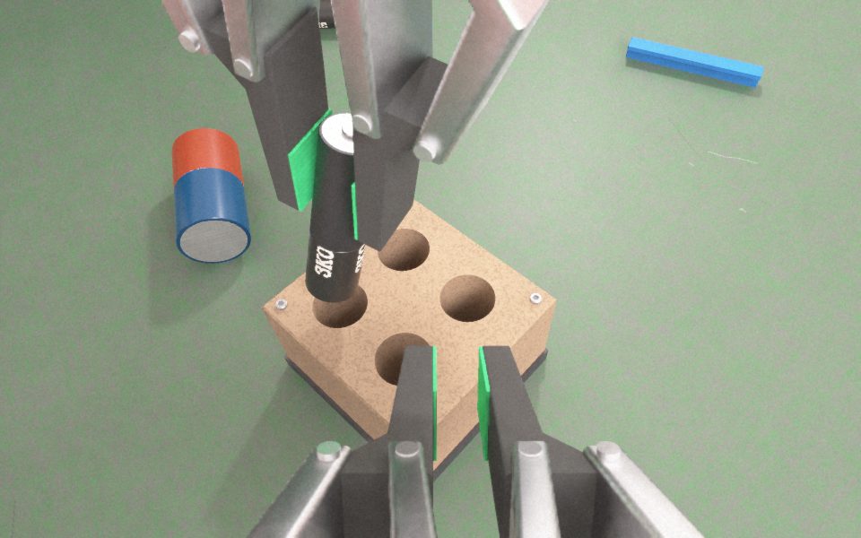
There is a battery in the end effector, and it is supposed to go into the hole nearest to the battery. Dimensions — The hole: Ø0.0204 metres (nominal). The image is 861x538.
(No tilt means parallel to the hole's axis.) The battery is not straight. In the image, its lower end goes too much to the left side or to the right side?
left
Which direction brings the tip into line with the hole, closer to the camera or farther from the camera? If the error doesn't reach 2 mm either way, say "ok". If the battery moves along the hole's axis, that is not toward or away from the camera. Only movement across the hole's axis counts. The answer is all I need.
ok
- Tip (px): (331, 282)
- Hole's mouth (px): (340, 303)
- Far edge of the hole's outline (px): (333, 282)
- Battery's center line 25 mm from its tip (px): (338, 233)
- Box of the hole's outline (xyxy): [312, 280, 367, 328]
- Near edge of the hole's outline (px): (347, 326)
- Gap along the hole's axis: 14.5 mm
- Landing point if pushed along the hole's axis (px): (338, 303)
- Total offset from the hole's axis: 0.4 mm
